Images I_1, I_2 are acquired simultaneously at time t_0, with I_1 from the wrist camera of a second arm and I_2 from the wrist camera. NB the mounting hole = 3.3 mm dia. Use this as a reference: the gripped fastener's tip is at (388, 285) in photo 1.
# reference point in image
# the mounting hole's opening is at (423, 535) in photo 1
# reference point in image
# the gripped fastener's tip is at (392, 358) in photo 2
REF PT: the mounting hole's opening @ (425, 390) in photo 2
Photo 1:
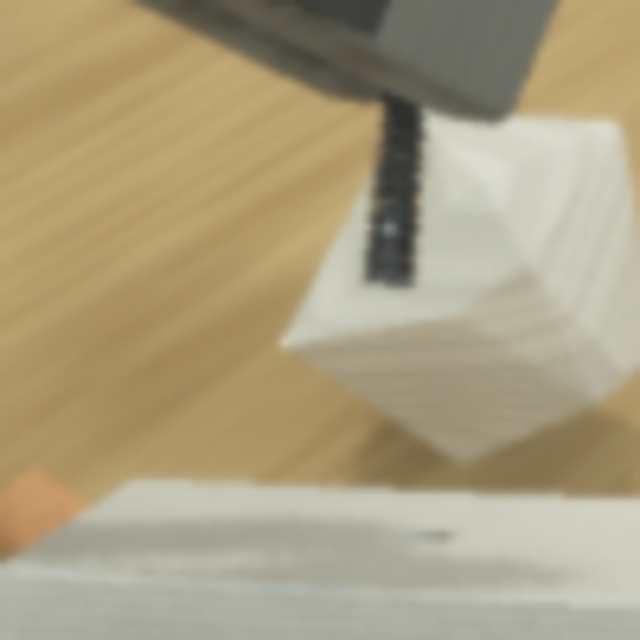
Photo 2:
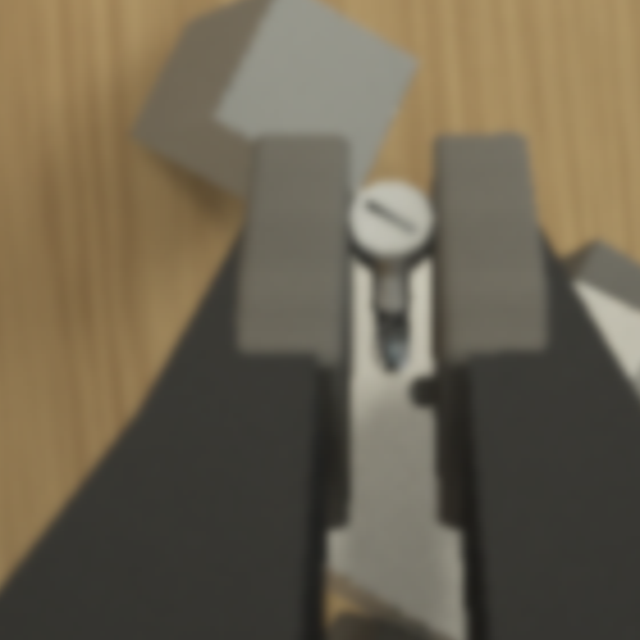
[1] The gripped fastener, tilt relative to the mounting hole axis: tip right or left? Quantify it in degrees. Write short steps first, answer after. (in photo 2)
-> Tip at (392, 358)
20 mm back along its center line: (391, 247)
If it were straight, that would be at (354, 247)
The difference has a component of 35.2 px right
At about 15.12 px/mm, that's 35.2 / 15.12 = 2.3 mm
Its back end leans asin(2.3 / 20) = 7° that way, so its tip points left
Answer: 7 degrees left
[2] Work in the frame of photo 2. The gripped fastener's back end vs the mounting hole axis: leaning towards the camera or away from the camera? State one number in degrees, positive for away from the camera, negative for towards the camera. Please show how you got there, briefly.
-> Tip at (392, 358)
20 mm back along its center line: (391, 247)
If it were straight, that would be at (354, 247)
The difference has a component of 9.8 px towards the camera
At about 13.15 px/mm, that's 9.8 / 13.15 = 0.7 mm
Its back end leans asin(0.7 / 20) = 2° that way, so its tip points away from the camera
Answer: -2
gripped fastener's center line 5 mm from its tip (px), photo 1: (397, 185)
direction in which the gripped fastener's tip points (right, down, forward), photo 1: [-0.09, 0.99, 0.09]
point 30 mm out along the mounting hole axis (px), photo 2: (379, 239)
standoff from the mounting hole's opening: 12.4 mm
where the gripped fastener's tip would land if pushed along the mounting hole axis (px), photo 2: (410, 409)
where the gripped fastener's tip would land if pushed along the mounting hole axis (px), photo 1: (379, 532)
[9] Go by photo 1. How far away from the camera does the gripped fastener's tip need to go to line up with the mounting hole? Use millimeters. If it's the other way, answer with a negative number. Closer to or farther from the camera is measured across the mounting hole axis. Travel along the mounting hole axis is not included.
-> -0.3
